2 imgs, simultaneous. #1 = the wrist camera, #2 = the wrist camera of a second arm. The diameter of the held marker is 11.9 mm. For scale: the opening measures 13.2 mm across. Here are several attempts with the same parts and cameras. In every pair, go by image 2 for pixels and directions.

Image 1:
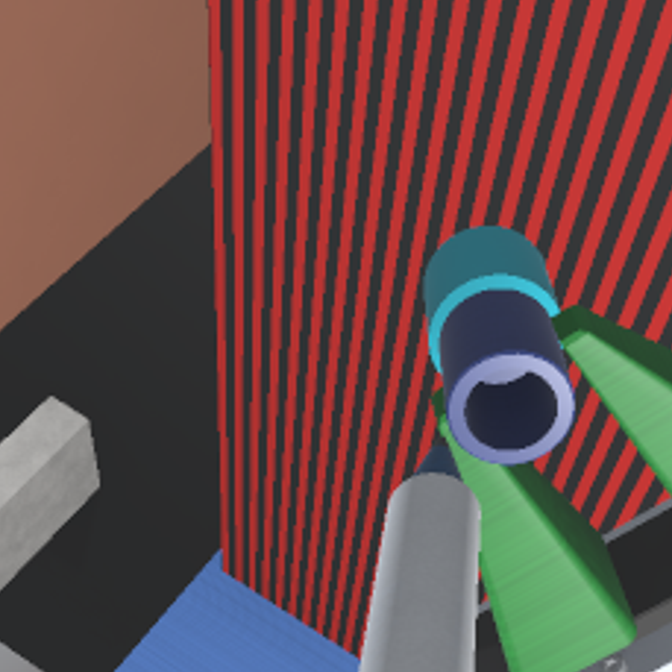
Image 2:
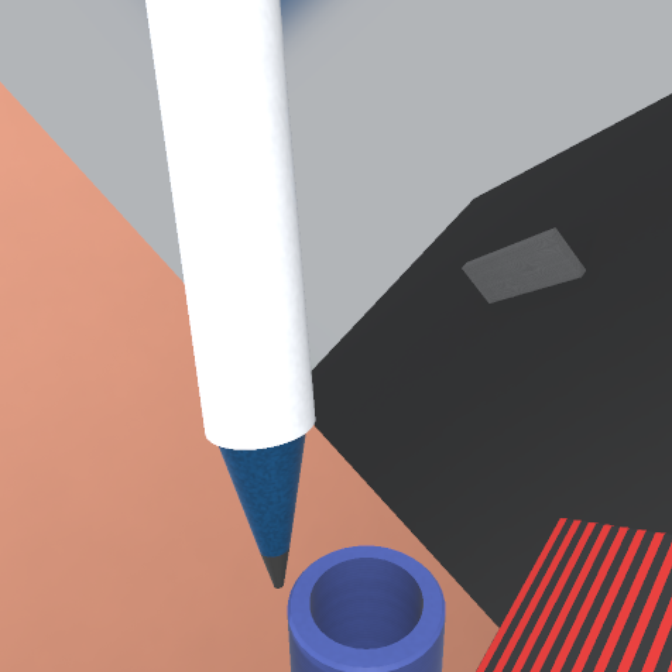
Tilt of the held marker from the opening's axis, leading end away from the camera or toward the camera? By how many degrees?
6 degrees toward

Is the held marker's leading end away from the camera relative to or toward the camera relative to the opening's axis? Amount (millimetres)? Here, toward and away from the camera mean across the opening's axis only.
2.9 mm away
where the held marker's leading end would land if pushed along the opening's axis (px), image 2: (278, 586)
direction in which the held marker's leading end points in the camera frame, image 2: [0.06, 0.96, 0.26]

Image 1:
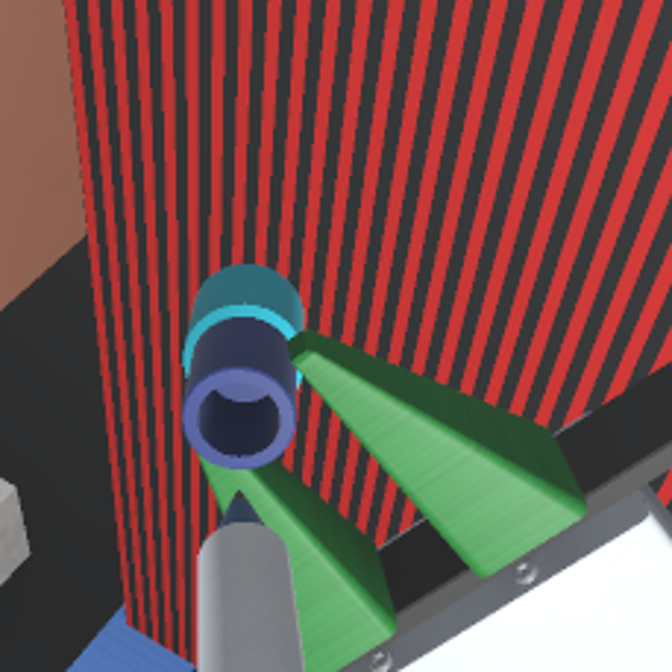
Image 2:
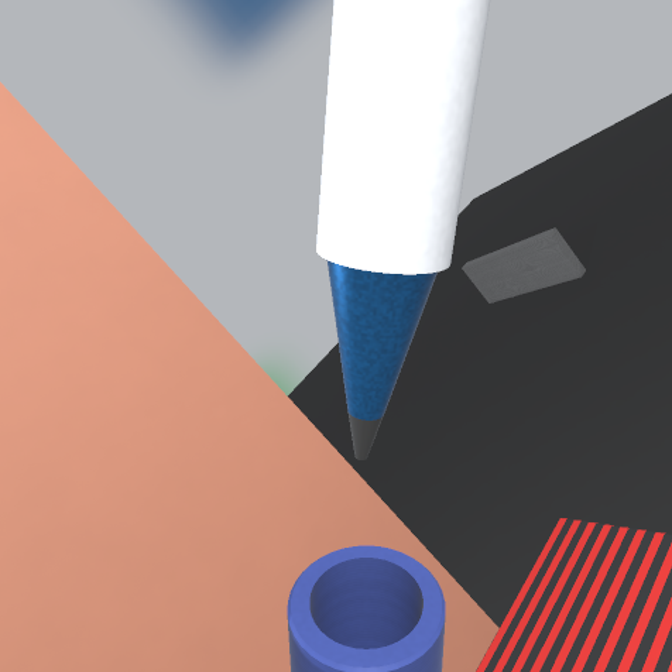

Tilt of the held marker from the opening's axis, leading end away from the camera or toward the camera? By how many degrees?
1 degree toward

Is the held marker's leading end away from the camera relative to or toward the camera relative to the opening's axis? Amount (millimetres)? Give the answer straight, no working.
2.0 mm toward
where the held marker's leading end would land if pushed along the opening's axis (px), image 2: (361, 613)
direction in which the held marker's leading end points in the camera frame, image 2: [-0.10, 0.94, 0.33]

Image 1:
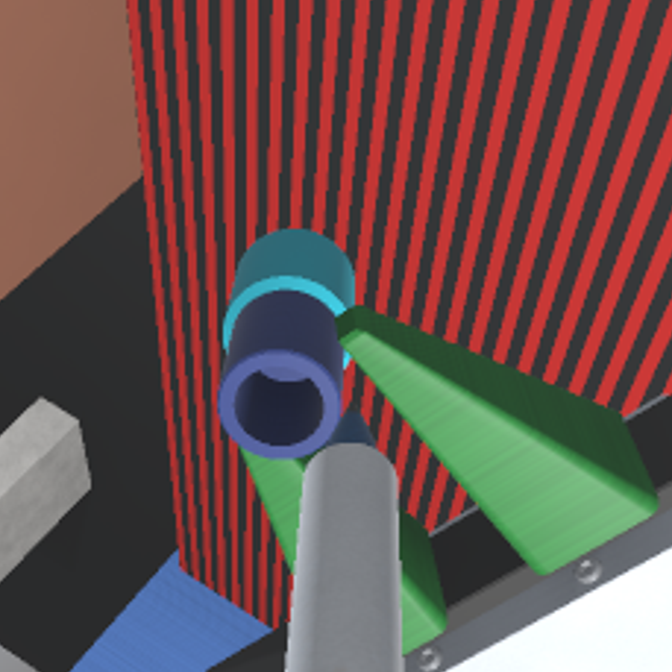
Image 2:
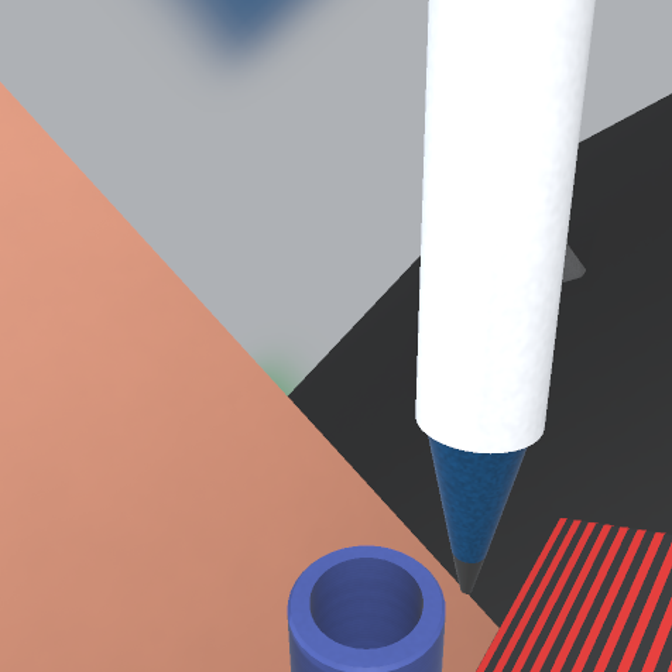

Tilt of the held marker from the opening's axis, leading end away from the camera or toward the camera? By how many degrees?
0 degrees

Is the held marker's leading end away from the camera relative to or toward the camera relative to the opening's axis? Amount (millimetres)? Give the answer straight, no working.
2.7 mm toward
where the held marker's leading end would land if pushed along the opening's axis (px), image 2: (463, 627)
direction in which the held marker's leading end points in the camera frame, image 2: [0.00, 0.94, 0.35]

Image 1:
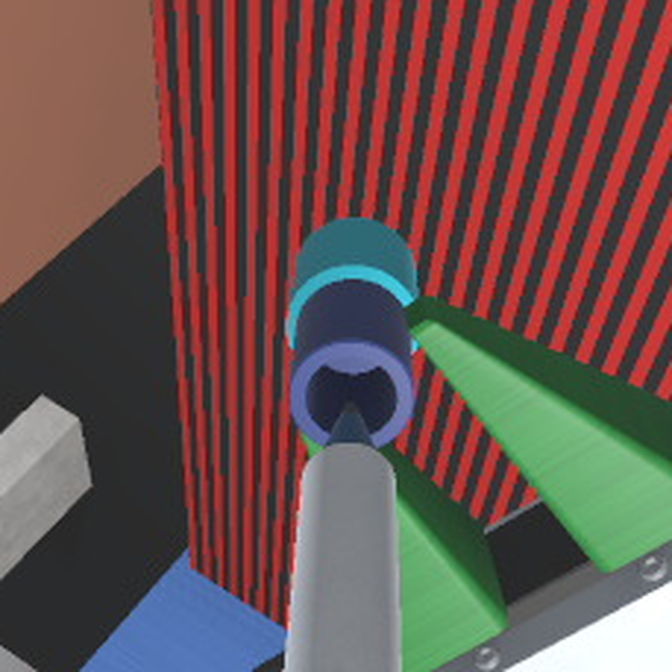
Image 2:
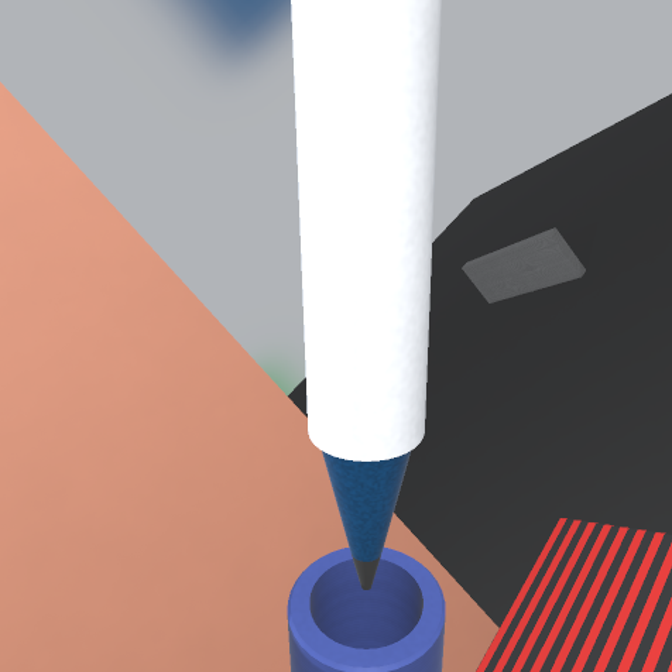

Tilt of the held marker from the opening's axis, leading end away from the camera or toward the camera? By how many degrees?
0 degrees

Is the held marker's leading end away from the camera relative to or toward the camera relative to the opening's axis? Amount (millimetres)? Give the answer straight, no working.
0.0 mm
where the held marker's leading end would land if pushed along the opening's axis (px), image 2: (366, 599)
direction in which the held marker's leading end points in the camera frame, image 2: [0.00, 0.94, 0.35]

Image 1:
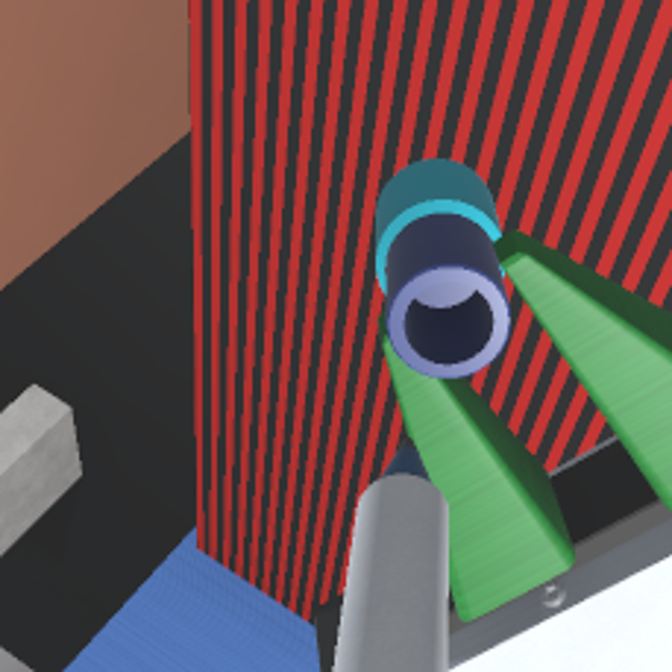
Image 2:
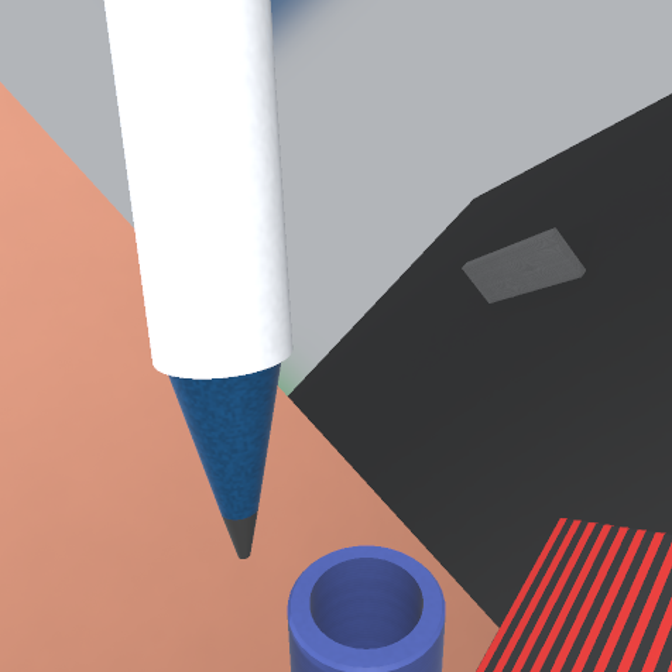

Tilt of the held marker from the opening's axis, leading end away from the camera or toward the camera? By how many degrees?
4 degrees toward

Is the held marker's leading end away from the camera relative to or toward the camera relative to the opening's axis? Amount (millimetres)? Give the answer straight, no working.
5.3 mm toward
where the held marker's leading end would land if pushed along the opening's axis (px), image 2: (253, 651)
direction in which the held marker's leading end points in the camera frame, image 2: [0.03, 0.96, 0.28]
